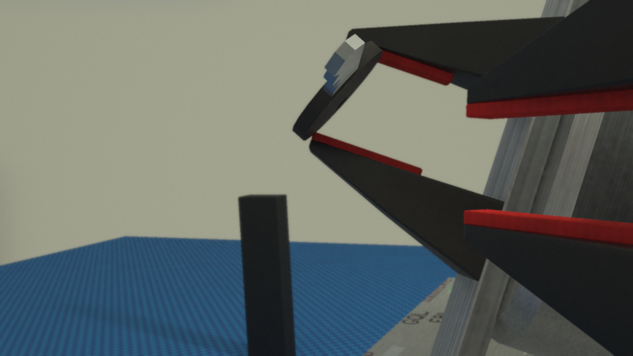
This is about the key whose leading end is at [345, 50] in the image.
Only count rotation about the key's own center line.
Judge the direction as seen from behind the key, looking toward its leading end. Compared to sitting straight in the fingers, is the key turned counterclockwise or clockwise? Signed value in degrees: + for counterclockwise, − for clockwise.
23
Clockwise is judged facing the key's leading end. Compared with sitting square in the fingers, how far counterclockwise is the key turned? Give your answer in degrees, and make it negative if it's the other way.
-23
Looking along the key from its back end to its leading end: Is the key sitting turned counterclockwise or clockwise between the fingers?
Counterclockwise
